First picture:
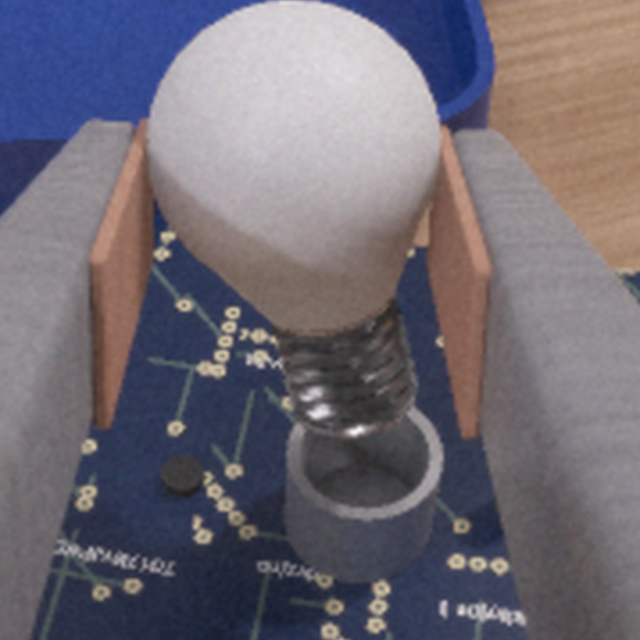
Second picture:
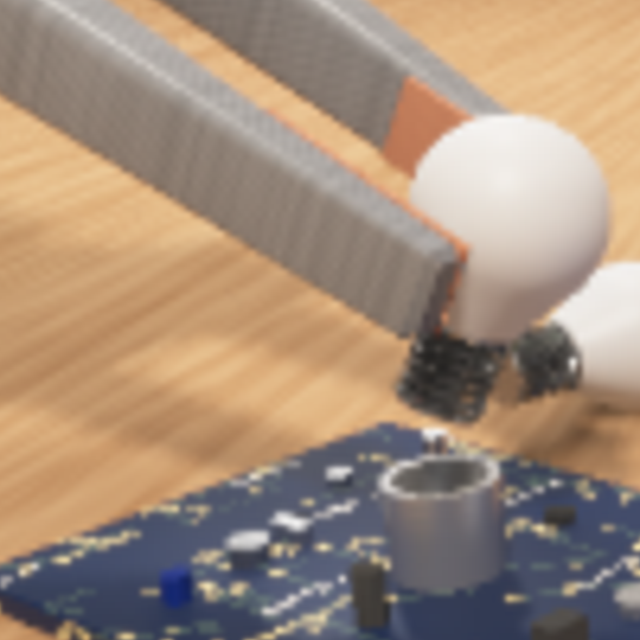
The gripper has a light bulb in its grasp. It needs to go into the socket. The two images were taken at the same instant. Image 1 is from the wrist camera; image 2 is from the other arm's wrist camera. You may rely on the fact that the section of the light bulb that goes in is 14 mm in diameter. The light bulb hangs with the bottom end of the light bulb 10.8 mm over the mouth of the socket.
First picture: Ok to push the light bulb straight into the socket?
No. Tilt the light bulb's rear end 16° to the right and 20° toward the viewer, pivoting on its lower end. Move the light bulb 1 mm to the right and 1 mm away from the viewer. Then push it straight in.
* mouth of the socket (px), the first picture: [364, 453]
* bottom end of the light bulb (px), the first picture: [356, 403]
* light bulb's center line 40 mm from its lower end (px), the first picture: [274, 67]
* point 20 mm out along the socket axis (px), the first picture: [375, 348]
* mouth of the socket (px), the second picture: [440, 475]
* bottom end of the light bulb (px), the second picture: [436, 405]
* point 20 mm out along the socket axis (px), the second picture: [427, 350]
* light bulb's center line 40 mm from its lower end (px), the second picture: [532, 162]
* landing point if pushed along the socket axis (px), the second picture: [443, 472]
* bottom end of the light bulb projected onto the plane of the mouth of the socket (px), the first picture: [352, 457]
